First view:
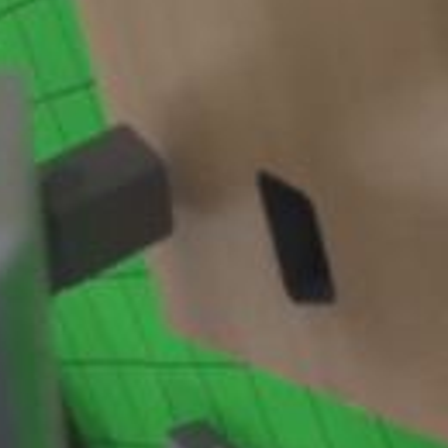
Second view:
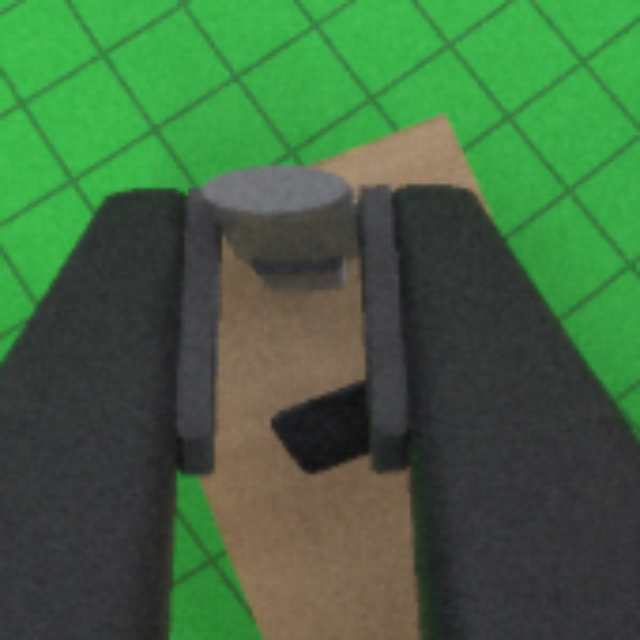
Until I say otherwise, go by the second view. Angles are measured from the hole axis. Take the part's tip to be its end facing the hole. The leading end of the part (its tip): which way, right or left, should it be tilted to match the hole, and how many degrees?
Left, 4°

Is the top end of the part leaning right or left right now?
Left

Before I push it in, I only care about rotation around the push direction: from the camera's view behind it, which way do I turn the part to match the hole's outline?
Counterclockwise

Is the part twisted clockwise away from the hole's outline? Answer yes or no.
Yes

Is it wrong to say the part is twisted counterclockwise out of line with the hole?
Yes

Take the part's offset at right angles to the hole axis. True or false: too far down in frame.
False

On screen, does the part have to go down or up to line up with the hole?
Down

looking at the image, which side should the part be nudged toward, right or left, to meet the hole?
right

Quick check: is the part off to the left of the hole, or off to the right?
It's off to the left.
